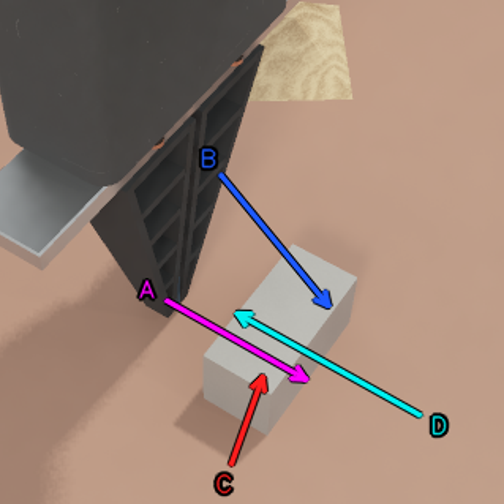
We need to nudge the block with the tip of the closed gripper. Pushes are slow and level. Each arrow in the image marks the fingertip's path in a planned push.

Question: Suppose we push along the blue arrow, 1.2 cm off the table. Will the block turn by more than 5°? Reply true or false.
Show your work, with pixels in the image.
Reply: The push goes from (221, 175) to (328, 305).
In the image, it goes mostly down.
The center of mass is at (280, 338).
The push's line passes right of the center of mass.
Pushing down, right of the center of mass, turns it clockwise.
Answer: true
